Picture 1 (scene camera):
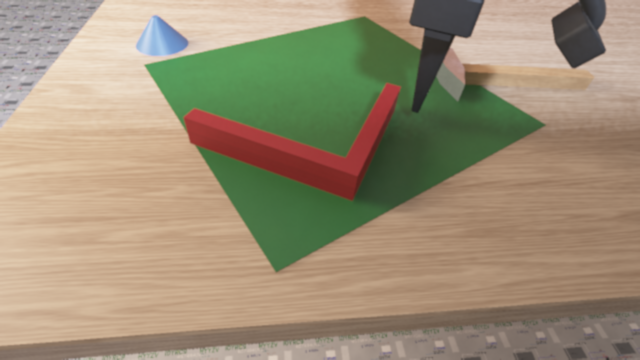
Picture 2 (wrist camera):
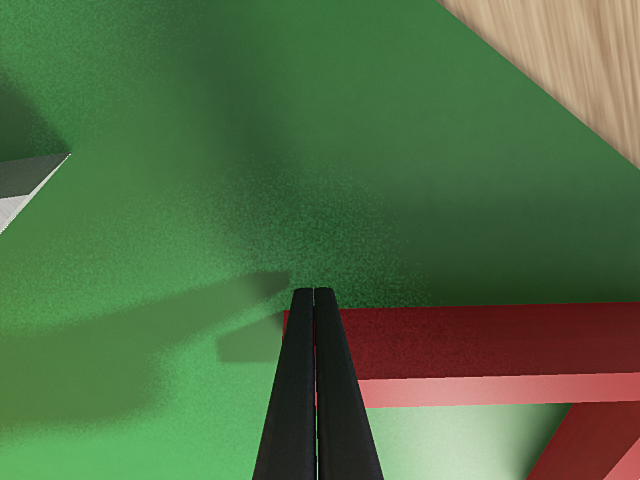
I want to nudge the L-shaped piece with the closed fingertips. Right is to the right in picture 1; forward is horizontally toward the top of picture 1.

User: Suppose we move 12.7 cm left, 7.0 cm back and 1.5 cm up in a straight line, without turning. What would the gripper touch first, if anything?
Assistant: The L-shaped piece
